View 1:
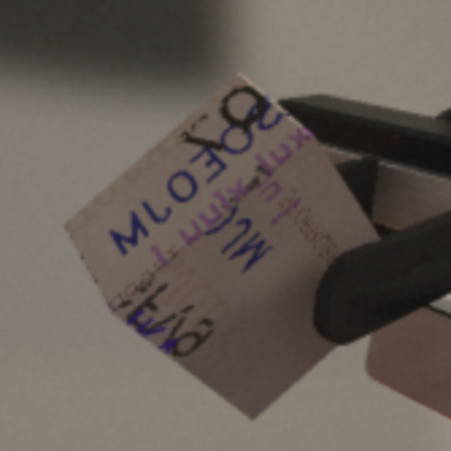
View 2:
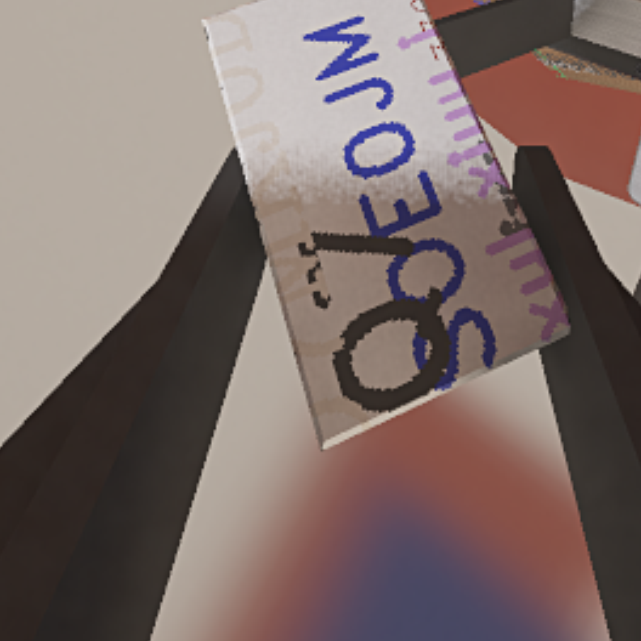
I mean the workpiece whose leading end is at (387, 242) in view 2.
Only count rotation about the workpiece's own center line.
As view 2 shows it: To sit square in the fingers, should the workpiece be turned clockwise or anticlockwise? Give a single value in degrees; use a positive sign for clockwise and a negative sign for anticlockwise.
22
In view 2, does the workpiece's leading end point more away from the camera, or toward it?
Away
